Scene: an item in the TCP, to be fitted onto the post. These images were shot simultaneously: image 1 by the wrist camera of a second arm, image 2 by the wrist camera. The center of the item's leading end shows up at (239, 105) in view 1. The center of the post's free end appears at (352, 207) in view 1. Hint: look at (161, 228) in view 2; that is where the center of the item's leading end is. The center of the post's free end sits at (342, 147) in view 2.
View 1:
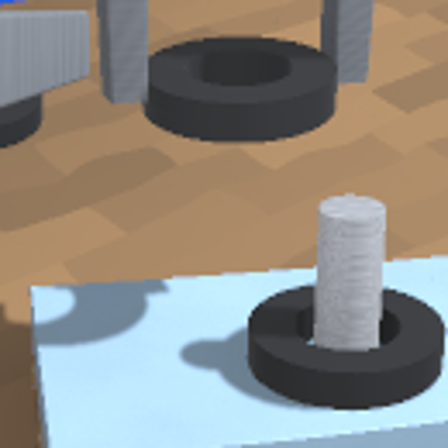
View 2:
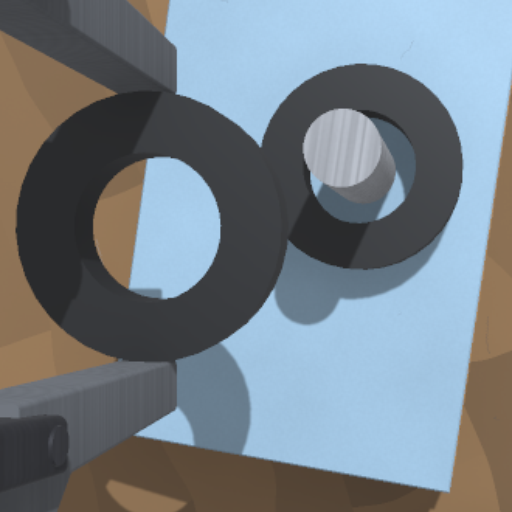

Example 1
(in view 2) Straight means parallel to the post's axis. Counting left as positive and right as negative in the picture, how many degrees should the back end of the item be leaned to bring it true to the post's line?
4°
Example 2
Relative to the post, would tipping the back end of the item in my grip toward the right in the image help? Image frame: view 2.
No
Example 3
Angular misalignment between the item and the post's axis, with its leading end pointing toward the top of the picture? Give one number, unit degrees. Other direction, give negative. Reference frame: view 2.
3
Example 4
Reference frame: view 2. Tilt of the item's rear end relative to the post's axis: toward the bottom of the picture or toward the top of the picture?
Down
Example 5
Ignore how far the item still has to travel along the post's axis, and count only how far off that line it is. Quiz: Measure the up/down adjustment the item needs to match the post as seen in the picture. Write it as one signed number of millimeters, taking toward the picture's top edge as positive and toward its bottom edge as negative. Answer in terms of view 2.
+16 mm
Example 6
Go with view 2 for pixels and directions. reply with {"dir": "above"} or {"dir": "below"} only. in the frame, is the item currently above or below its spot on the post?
{"dir": "below"}
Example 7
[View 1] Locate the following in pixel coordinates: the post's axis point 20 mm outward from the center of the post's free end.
(356, 121)
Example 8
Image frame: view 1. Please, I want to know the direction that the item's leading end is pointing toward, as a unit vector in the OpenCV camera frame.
[0.00, 0.96, 0.29]
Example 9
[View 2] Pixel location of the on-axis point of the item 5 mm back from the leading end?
(154, 227)
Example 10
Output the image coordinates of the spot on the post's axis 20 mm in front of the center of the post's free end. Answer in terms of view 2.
(326, 131)
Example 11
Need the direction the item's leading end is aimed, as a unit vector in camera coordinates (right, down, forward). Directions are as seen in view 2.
[0.09, -0.05, 0.99]
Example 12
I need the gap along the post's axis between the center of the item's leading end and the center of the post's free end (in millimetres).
16
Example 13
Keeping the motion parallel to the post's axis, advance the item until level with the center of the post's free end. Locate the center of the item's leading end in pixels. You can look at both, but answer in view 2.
(188, 232)
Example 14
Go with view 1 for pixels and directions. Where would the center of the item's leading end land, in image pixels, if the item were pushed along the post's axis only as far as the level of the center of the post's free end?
(238, 170)
